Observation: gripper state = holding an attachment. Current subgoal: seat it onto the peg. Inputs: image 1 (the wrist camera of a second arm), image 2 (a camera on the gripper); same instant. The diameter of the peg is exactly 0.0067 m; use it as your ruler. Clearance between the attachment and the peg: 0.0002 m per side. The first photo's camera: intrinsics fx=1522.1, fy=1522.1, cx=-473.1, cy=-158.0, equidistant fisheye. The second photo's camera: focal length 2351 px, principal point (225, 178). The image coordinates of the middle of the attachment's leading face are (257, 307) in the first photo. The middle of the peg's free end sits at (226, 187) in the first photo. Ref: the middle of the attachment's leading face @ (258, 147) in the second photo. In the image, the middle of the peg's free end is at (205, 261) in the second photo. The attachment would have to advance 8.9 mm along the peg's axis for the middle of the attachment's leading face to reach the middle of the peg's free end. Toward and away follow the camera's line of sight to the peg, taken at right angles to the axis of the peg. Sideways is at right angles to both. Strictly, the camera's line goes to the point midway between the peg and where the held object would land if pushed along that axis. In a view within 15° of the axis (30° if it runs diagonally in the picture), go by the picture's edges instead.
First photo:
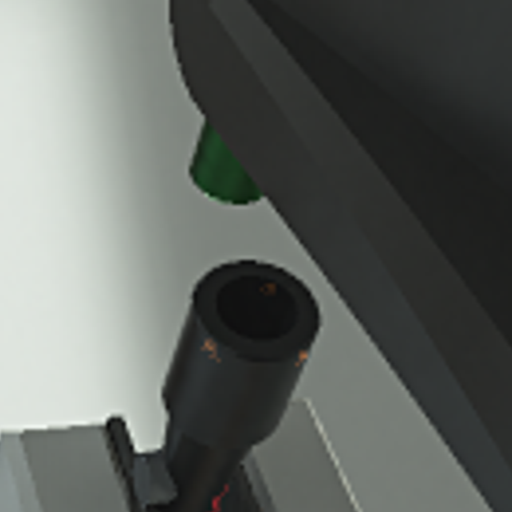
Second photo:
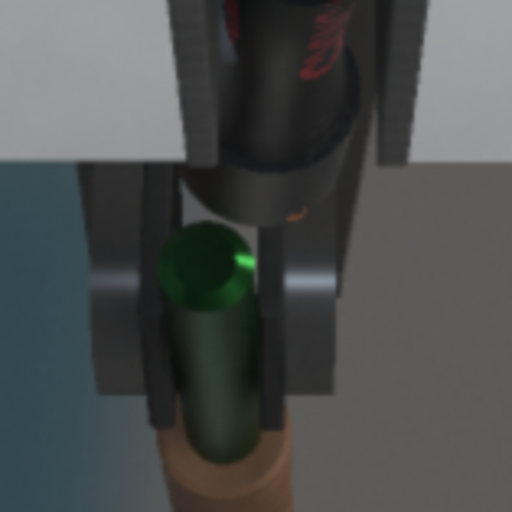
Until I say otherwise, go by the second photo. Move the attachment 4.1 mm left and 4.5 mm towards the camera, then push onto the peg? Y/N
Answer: No. Swing the attachment's tail end 4° left and 3° away from the camera, pivoting on its leading end. Then make that move, and slide it straight on.
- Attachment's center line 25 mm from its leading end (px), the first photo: (187, 487)
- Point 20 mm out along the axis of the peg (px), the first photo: (162, 363)
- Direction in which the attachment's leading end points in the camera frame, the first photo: [-0.07, -0.85, -0.52]
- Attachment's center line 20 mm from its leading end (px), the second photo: (279, 38)
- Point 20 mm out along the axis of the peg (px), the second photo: (193, 155)
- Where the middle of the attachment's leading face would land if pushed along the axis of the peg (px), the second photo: (260, 194)
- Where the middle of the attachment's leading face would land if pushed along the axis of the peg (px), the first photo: (289, 224)
